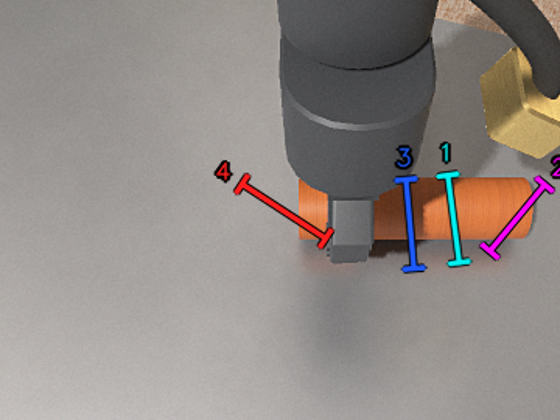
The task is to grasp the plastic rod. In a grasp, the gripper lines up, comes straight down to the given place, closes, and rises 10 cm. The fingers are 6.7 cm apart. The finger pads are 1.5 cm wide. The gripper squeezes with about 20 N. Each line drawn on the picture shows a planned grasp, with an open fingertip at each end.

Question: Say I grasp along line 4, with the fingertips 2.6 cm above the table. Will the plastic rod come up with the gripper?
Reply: No
